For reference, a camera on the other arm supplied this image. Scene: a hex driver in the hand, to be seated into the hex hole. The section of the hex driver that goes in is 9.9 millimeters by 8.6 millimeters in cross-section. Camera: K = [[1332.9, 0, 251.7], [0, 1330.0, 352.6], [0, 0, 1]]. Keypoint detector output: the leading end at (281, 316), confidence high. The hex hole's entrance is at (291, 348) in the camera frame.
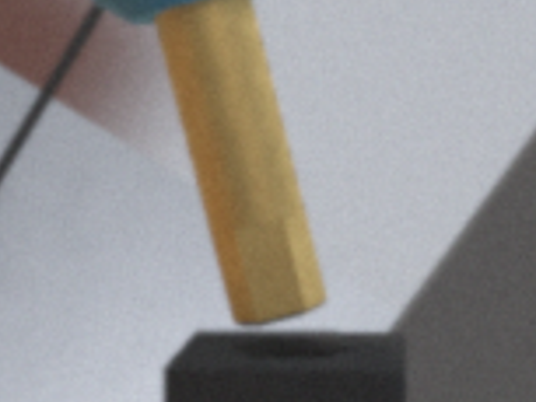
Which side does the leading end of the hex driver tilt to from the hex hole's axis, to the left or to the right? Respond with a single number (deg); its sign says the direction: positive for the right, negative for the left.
14

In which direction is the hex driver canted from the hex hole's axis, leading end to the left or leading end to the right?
Right

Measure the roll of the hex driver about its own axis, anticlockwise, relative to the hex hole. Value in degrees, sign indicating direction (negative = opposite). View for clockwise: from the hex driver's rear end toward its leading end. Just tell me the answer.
8

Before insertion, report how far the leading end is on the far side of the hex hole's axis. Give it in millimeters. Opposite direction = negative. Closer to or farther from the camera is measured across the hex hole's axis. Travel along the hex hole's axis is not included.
3

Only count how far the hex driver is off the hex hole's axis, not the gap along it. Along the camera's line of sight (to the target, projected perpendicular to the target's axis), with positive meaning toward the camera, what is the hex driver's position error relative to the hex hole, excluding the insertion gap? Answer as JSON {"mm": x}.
{"mm": -3}

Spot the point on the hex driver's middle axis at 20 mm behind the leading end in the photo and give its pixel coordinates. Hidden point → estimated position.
(232, 124)

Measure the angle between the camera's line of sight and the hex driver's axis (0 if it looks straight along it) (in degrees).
83

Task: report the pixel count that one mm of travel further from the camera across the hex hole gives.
1.8

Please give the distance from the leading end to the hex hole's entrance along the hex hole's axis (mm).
3

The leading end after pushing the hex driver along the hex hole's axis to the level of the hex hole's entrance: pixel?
(281, 342)
